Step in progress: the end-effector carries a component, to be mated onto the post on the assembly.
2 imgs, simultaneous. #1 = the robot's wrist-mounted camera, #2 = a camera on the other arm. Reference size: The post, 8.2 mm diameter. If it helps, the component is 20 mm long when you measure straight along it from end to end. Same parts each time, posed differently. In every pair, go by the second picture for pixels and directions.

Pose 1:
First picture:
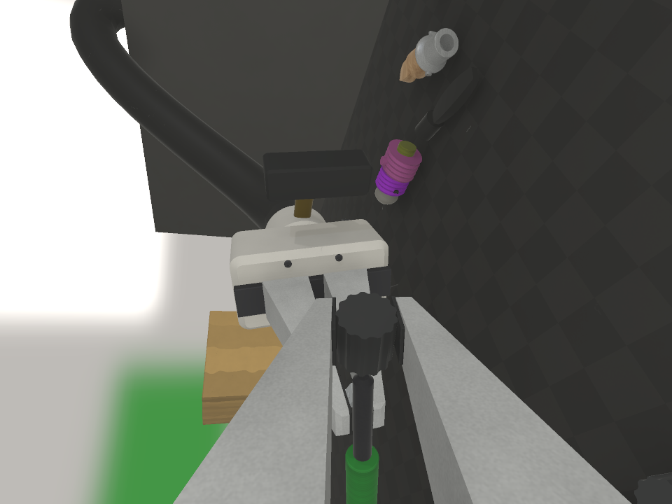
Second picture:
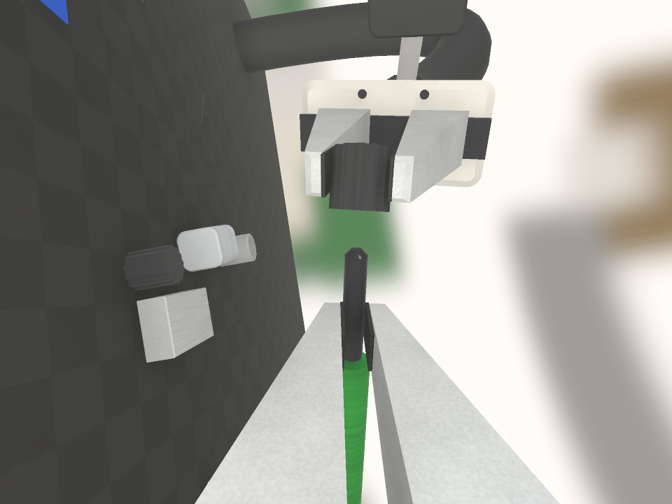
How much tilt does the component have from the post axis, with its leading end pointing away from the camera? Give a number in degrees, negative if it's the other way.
-14

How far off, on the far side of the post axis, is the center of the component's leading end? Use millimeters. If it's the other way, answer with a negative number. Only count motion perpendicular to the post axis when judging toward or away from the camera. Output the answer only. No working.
1.7

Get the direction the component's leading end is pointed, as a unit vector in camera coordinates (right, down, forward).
[-0.06, 0.99, 0.11]

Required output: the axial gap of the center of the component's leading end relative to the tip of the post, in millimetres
13.4

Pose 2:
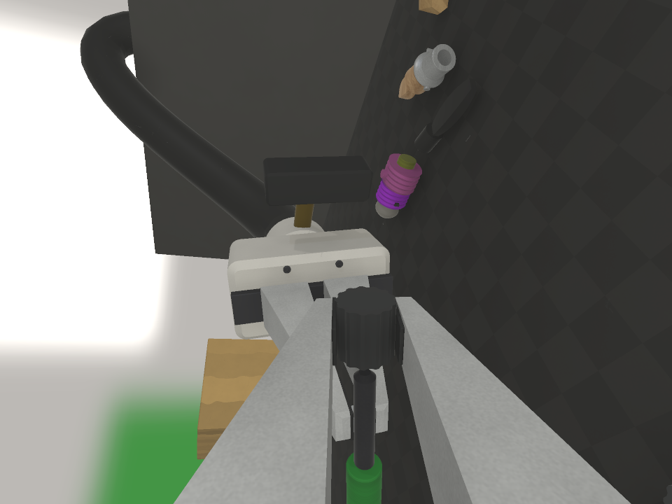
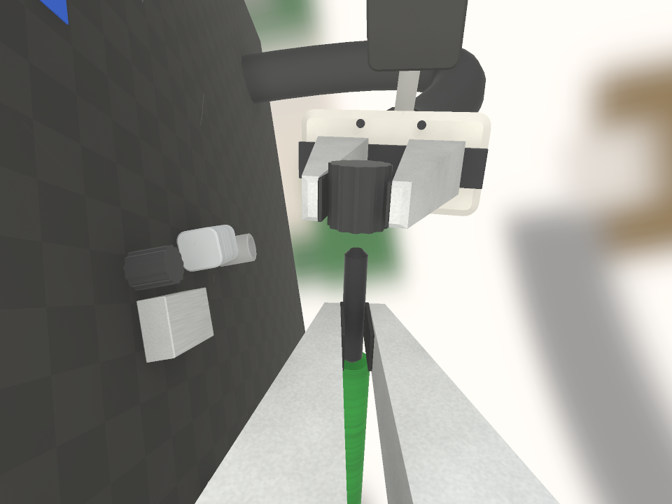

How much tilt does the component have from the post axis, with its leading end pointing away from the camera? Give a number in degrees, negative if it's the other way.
0

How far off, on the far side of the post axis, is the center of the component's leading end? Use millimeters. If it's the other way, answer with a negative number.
0.0

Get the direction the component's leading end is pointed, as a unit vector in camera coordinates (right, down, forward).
[-0.02, 0.94, 0.34]

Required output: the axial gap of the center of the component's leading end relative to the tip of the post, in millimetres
8.7

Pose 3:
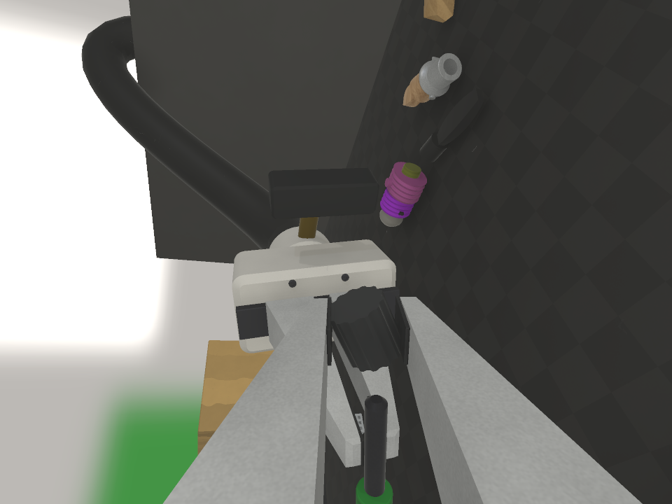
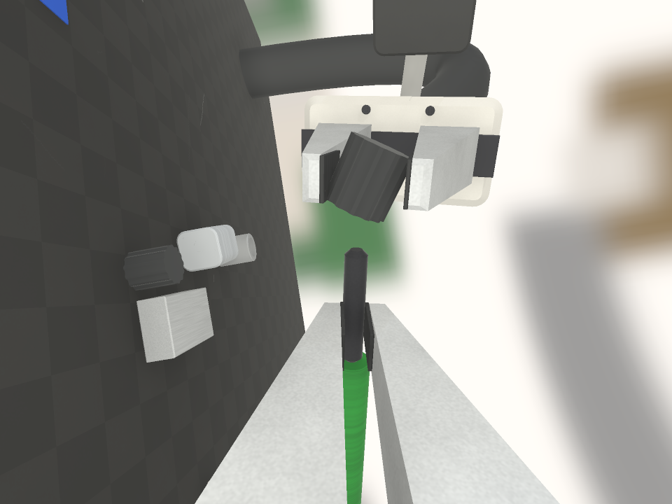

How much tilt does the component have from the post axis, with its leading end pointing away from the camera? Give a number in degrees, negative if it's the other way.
1

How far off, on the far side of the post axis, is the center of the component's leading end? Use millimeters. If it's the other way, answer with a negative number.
-5.9

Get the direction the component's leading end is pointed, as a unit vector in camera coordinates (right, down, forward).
[-0.39, 0.85, 0.35]

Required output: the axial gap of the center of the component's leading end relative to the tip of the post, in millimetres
16.1
